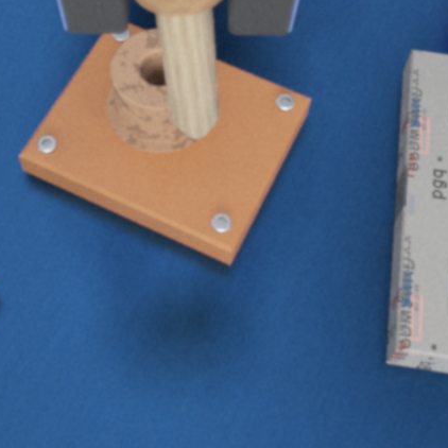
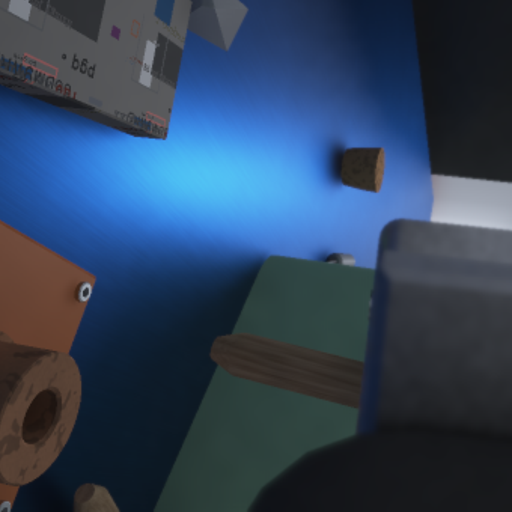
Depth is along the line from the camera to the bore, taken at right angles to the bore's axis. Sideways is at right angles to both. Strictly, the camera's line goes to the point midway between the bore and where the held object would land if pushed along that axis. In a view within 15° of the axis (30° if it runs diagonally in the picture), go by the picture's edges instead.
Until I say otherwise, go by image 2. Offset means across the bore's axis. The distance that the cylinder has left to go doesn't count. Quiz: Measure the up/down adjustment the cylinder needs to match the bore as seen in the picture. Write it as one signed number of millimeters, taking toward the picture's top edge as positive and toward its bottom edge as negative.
-20.0 mm
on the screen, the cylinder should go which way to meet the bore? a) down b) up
a
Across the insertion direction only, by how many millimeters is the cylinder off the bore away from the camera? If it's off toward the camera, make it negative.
+25.1 mm
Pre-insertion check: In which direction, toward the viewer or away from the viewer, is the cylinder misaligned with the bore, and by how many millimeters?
Away from the viewer, 25.1 mm
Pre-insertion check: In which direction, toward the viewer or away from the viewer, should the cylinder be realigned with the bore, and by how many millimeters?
Toward the viewer, 25.1 mm
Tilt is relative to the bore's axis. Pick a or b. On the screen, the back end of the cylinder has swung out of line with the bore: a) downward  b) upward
a
